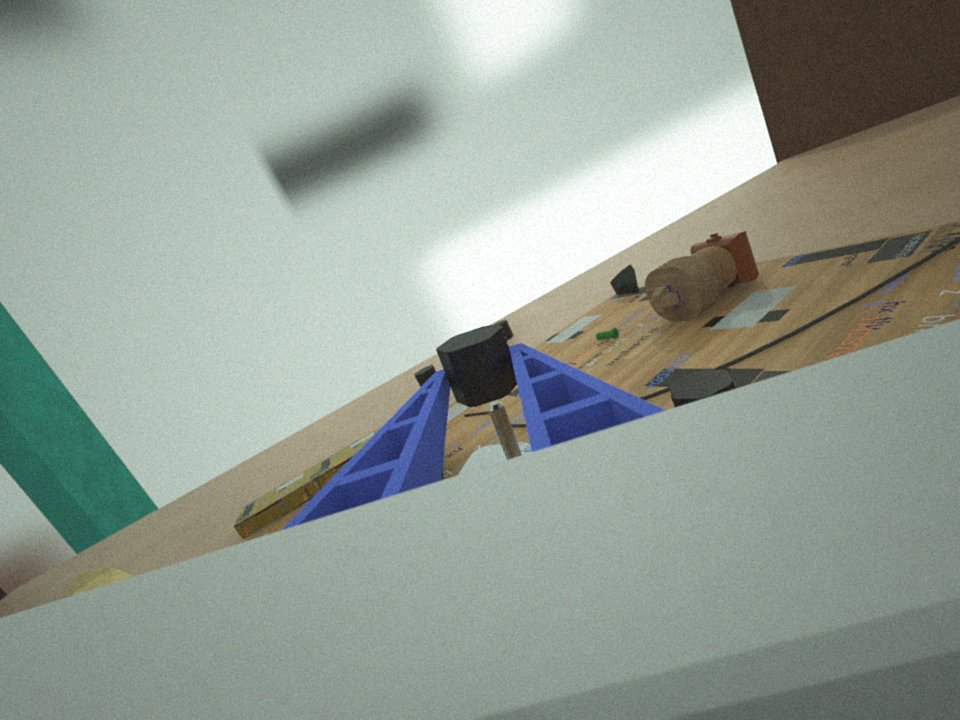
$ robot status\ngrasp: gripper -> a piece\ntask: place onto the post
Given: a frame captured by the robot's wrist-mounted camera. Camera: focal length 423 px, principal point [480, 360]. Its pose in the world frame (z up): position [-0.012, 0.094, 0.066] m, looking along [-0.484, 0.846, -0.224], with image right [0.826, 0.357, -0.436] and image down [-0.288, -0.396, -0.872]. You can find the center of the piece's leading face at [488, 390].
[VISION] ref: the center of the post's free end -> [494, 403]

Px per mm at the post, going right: 2.6
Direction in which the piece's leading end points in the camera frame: [0.33, 0.90, 0.28]
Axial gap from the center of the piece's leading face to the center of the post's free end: 9 mm
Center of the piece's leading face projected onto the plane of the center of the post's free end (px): [496, 411]
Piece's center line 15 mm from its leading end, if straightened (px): [474, 353]

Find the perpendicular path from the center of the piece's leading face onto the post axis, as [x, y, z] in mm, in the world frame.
[-3.3, 7.0, 0.4]

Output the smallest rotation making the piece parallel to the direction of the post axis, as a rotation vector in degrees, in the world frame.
[0, 0, 0]

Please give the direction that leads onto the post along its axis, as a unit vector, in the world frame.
[-0.12, 0.00, -0.99]

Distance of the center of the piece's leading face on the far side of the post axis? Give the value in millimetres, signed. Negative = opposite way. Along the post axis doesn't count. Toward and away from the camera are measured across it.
-8

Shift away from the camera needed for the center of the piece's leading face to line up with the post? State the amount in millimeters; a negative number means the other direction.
8

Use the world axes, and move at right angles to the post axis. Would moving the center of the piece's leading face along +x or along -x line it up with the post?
-x
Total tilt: 0 degrees
